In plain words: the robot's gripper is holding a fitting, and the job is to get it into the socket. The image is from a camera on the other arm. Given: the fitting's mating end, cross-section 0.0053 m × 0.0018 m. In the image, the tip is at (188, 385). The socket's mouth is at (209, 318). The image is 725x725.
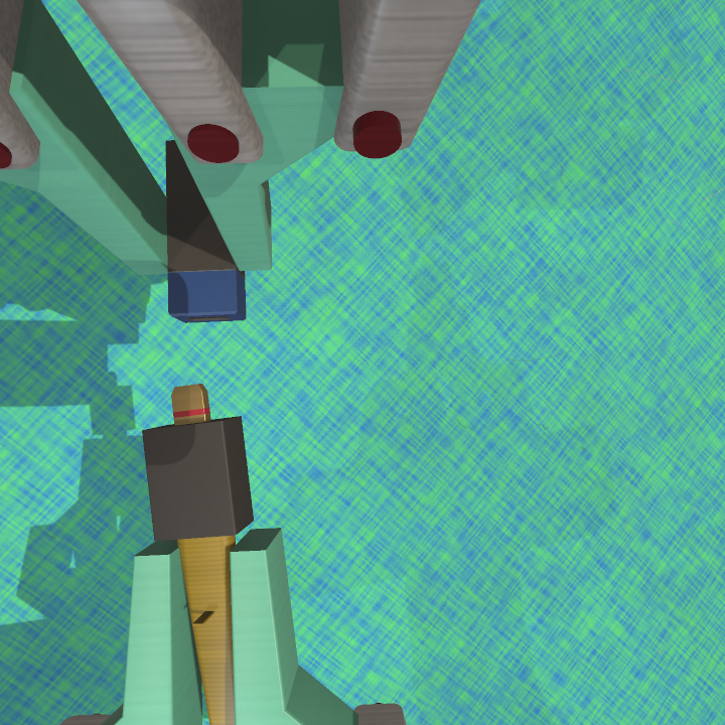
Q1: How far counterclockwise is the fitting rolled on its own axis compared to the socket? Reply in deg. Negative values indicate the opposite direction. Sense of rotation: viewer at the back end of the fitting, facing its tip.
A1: 13
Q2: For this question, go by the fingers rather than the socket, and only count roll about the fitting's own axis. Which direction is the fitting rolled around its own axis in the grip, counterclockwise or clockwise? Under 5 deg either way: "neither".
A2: counterclockwise
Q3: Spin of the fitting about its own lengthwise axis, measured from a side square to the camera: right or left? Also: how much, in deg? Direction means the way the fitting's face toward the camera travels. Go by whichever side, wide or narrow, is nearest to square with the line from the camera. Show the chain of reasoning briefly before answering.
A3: Across its tip, its midline runs from (176, 386) to (200, 383)
Square to the camera, that would run from (174, 386) to (202, 383)
So it's rolled about 31° left
=> left, 31 deg
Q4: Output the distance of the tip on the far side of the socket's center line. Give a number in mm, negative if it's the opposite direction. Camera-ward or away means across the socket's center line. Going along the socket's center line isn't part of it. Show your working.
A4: Tip at (188, 385), socket at (209, 318)
Gap along the axis ≈ 10.7 mm
Pushed straight in, it lands at (187, 317)
Its miss has a component of 1.3 px toward the camera
Scale that way ≈ 1.1 px/mm
Offset = 1.3 / 1.1 = 1.2 mm
=> -1.2
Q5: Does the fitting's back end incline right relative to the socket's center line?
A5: yes
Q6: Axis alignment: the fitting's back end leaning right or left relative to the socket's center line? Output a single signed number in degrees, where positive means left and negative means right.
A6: -5
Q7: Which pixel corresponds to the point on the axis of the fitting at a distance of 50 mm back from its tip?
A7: (226, 712)
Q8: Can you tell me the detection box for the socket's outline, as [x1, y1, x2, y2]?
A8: [187, 316, 230, 320]
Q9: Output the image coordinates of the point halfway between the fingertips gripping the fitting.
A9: (213, 540)
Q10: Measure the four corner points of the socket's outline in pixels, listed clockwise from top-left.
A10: (187, 318), (226, 316), (230, 319), (192, 320)
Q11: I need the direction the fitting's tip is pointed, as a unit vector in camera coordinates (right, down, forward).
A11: [-0.13, -0.99, 0.04]
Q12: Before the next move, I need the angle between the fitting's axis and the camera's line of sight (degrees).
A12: 89 deg
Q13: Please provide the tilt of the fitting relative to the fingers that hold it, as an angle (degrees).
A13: 5 deg
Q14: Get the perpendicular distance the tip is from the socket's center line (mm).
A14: 3.6 mm
